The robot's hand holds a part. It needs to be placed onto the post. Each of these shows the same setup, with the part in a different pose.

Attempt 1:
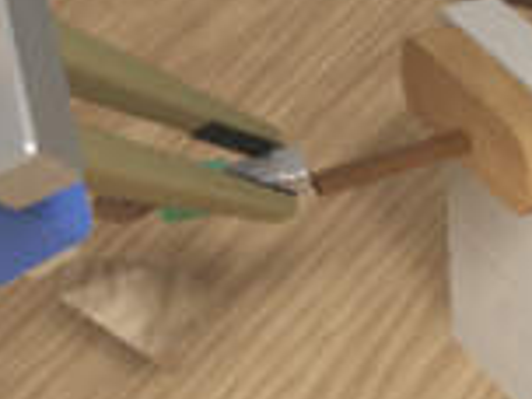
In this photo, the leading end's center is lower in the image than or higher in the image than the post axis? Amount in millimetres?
higher, 5.5 mm
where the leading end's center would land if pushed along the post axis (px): (308,169)
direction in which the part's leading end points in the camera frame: [0.97, -0.21, 0.12]

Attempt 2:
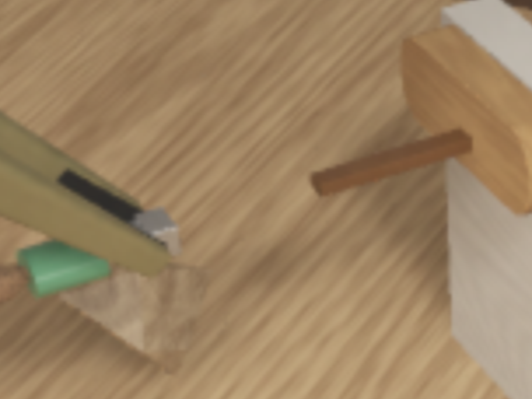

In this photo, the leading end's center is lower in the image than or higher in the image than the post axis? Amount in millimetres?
lower, 0.1 mm
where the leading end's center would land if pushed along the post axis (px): (315,185)
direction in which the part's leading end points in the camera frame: [0.91, -0.34, 0.24]

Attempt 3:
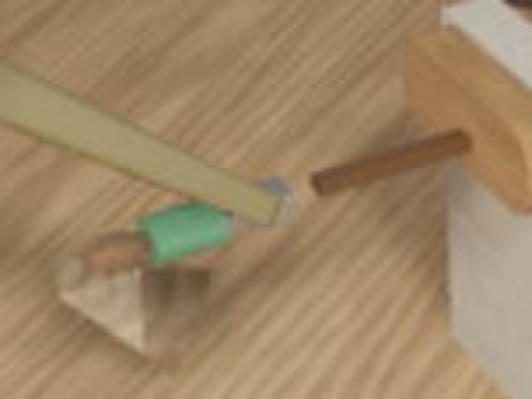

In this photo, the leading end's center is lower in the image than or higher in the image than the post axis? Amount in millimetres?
lower, 1.3 mm
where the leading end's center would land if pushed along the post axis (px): (319,188)
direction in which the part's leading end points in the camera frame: [0.91, -0.33, 0.24]

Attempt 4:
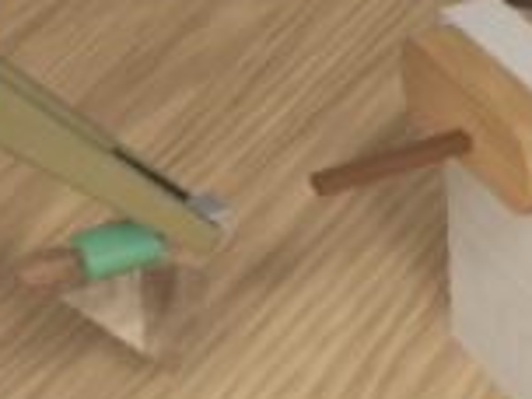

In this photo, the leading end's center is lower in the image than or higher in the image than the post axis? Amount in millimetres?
0.0 mm
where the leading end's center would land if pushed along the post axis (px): (315,185)
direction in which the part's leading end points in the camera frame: [0.91, -0.33, 0.24]

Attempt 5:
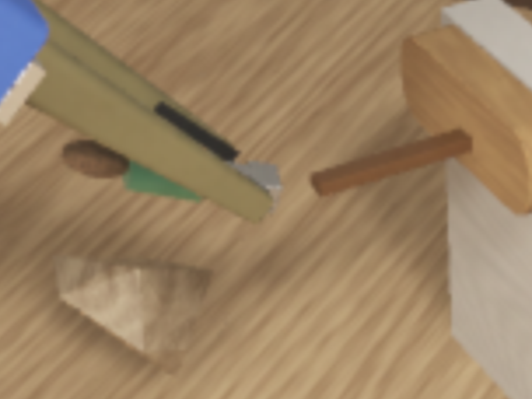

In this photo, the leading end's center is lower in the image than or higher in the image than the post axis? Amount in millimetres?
higher, 2.4 mm
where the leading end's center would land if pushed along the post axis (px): (310,179)
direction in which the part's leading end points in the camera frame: [0.96, 0.10, 0.27]

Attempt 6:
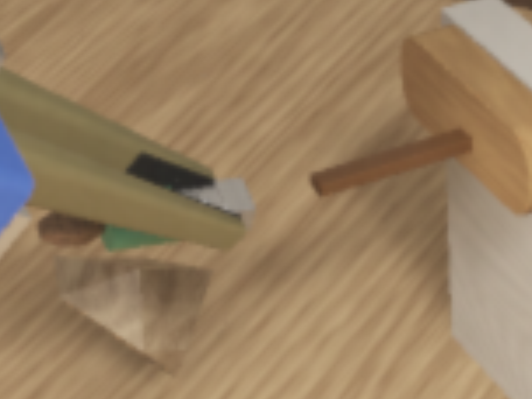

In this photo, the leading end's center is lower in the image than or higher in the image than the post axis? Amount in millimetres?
higher, 0.9 mm
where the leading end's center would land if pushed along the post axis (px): (311,183)
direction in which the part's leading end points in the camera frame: [0.92, -0.20, 0.35]

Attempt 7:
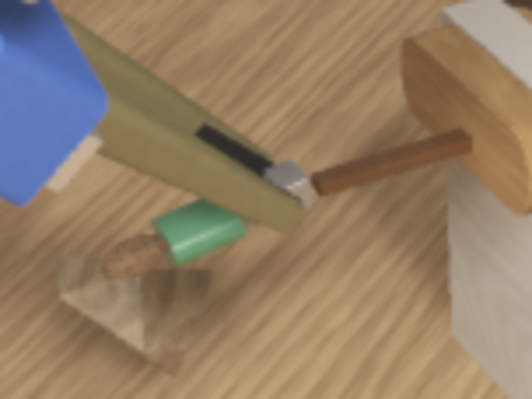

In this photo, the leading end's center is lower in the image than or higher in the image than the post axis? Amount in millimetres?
higher, 2.4 mm
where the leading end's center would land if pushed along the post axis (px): (326,174)
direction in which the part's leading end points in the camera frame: [0.89, -0.43, 0.14]

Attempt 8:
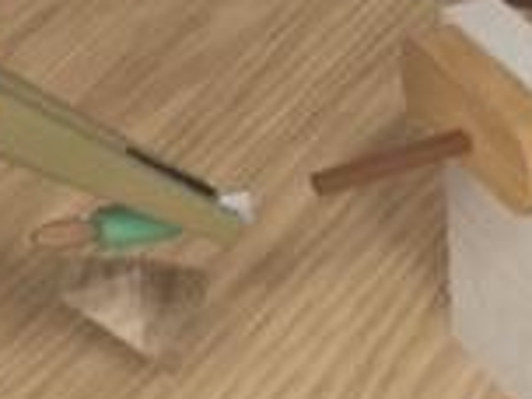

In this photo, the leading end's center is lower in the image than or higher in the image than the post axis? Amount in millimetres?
0.0 mm
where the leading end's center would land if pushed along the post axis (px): (315,185)
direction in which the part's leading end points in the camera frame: [0.94, -0.20, 0.26]
